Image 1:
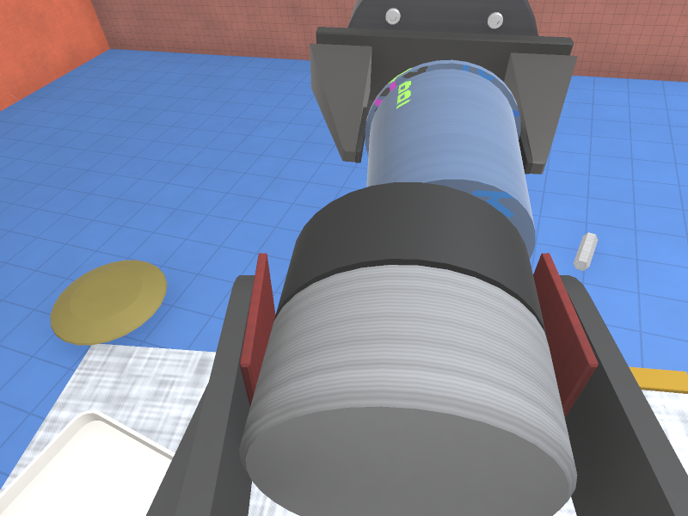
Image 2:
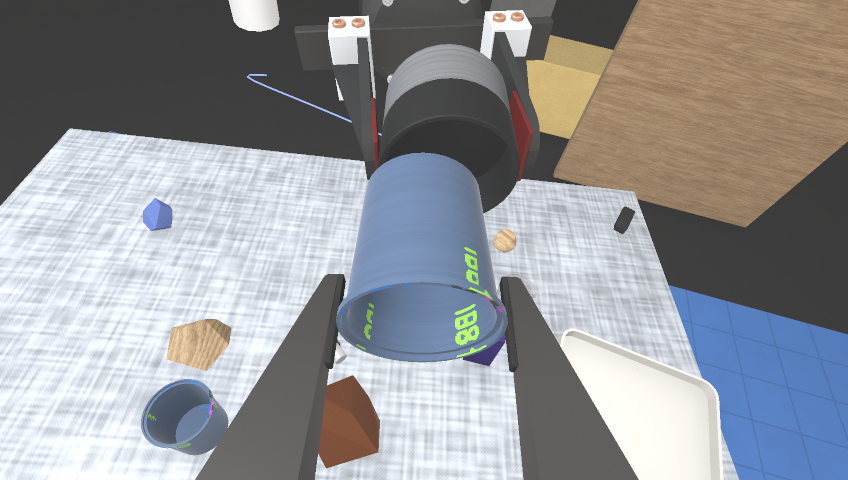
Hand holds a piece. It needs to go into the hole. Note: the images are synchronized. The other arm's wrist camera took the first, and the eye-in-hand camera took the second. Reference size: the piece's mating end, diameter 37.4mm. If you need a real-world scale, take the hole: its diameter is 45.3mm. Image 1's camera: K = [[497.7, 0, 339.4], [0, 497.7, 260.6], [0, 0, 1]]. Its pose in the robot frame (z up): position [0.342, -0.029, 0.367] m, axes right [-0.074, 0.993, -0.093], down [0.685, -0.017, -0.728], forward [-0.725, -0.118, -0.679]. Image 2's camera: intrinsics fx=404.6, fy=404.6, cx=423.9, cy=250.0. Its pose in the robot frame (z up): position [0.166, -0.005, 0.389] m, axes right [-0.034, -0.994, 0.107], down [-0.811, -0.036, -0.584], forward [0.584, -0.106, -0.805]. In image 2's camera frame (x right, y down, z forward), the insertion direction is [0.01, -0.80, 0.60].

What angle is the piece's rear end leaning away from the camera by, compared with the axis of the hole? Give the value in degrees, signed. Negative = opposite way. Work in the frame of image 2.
-1
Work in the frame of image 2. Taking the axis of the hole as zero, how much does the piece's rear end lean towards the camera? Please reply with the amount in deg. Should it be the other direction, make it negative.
1
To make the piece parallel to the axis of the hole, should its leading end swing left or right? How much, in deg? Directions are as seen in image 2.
Right, 1°
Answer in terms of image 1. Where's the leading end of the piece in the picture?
(446, 247)
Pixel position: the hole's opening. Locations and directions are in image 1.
(406, 277)
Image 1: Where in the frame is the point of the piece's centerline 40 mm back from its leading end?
(441, 148)
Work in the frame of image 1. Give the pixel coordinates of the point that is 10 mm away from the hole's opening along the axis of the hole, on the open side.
(407, 245)
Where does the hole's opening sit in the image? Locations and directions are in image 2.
(448, 176)
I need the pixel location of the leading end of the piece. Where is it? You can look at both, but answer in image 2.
(422, 198)
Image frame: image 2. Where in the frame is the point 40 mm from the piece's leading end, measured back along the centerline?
(422, 303)
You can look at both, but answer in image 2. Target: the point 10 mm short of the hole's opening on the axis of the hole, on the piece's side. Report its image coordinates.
(449, 197)
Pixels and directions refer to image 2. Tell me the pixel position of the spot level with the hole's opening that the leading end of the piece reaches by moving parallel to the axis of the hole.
(423, 176)
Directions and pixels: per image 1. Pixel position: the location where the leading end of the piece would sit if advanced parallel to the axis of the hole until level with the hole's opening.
(448, 281)
